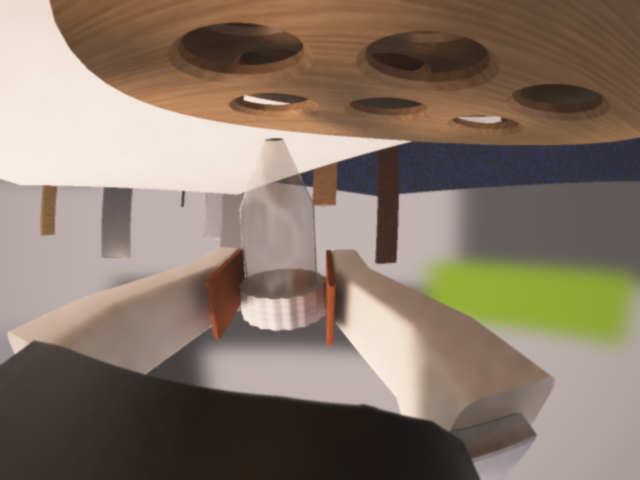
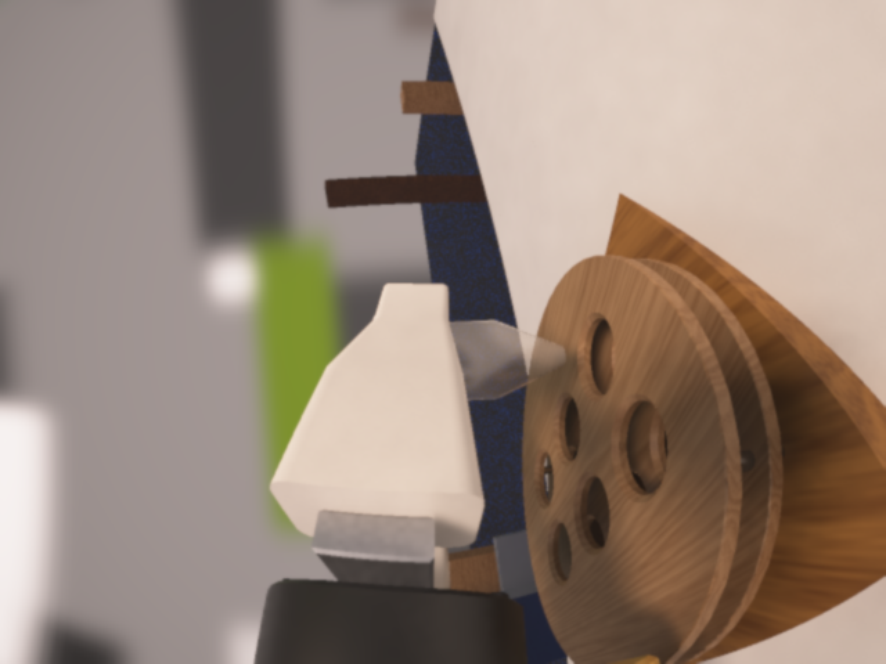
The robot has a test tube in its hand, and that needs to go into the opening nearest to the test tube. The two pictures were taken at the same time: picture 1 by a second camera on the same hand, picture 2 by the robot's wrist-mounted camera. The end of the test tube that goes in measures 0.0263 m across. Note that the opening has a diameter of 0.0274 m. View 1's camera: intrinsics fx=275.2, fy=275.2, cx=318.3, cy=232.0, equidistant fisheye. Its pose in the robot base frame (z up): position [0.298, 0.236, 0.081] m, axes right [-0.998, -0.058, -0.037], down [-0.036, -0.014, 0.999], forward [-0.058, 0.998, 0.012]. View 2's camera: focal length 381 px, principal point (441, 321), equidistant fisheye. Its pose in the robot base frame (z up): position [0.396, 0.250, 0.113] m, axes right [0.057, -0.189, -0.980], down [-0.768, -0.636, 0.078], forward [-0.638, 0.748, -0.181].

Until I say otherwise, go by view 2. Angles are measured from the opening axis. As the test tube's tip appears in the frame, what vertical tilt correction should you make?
Tip tilted down
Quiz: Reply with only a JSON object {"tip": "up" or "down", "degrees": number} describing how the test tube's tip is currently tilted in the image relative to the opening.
{"tip": "up", "degrees": 3}
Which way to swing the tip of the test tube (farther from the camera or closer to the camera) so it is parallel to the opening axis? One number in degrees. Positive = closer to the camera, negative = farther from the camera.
-3
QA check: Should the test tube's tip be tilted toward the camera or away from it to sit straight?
The tip should be tilted 3° away from the camera.
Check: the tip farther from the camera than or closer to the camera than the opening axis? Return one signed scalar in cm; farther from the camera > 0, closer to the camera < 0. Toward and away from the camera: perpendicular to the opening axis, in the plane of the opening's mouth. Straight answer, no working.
0.12
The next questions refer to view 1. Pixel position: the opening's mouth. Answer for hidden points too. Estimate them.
(273, 106)
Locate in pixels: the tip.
(273, 139)
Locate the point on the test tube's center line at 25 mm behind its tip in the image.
(277, 210)
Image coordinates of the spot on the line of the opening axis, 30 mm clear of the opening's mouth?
(270, 191)
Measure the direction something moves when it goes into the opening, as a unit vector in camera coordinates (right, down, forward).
[0.03, -0.98, -0.18]
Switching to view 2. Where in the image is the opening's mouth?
(594, 356)
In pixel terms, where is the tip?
(562, 355)
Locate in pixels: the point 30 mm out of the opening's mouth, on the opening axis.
(512, 357)
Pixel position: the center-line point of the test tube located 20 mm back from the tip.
(506, 358)
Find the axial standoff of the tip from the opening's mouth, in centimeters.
1.18
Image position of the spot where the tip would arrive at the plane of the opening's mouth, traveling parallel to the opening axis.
(593, 355)
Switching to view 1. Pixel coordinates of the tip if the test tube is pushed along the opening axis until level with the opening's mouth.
(275, 107)
